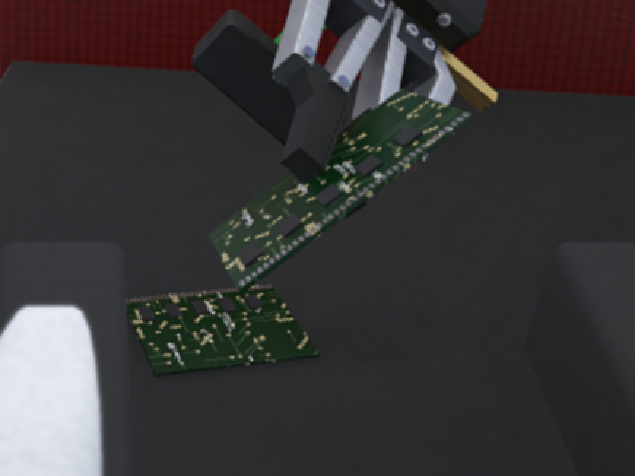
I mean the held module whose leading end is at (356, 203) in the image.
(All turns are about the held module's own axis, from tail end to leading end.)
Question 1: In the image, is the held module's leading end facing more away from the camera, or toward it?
toward
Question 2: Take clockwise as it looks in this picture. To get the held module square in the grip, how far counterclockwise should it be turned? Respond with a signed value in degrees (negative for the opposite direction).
13
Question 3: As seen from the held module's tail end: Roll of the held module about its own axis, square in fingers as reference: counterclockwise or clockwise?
counterclockwise
